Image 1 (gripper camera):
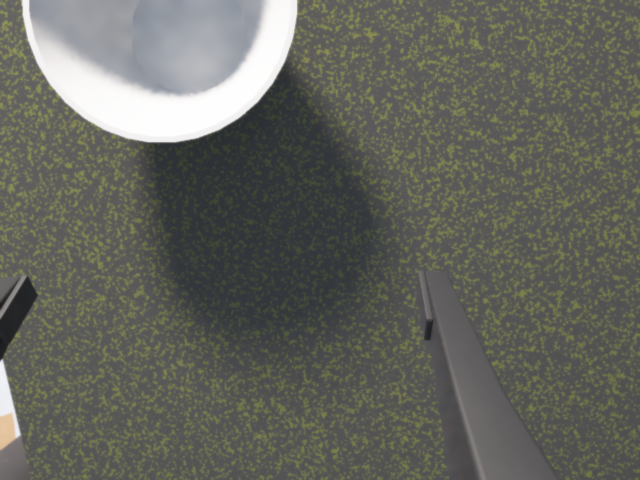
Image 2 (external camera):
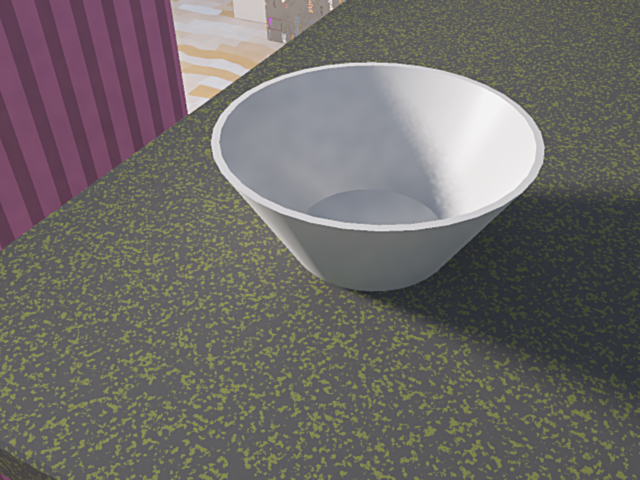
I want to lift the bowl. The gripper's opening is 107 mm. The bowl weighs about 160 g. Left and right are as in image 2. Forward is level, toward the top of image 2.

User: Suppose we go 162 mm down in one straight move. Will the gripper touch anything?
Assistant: No.
